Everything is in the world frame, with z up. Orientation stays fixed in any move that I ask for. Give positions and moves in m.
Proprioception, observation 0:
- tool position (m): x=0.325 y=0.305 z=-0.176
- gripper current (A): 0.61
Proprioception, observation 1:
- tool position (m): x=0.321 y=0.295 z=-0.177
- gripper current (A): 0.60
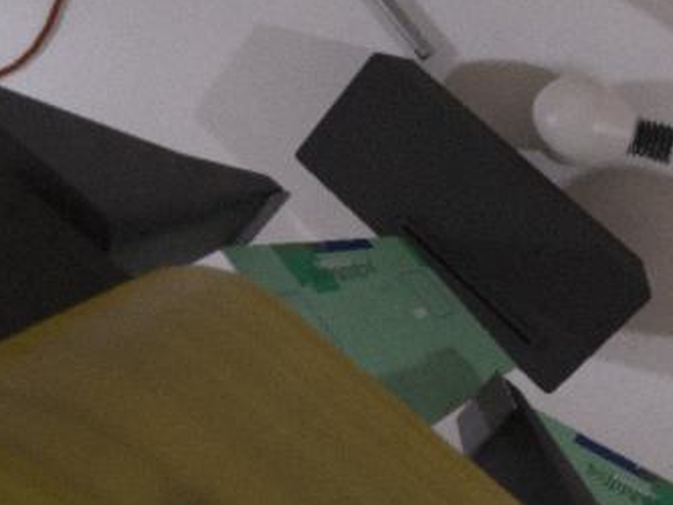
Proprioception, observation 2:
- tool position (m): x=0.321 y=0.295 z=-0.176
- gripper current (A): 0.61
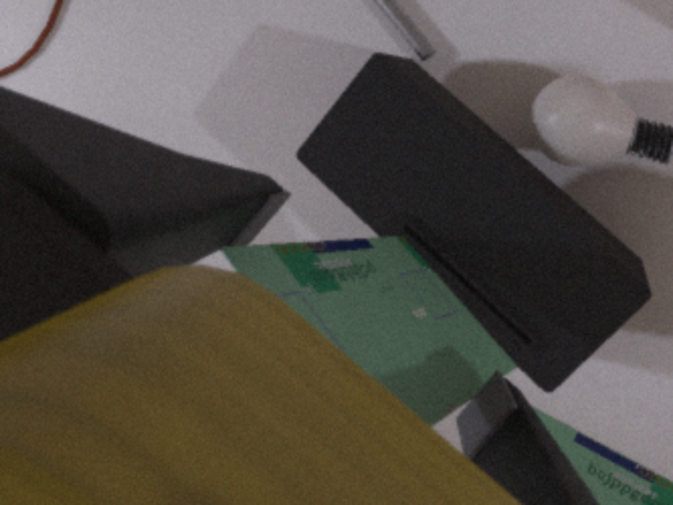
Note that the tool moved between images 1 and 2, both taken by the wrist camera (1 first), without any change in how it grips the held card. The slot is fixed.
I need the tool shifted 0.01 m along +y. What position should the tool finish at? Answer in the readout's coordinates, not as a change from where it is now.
x=0.321 y=0.305 z=-0.176
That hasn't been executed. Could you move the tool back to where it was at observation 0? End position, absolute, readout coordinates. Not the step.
x=0.325 y=0.305 z=-0.176
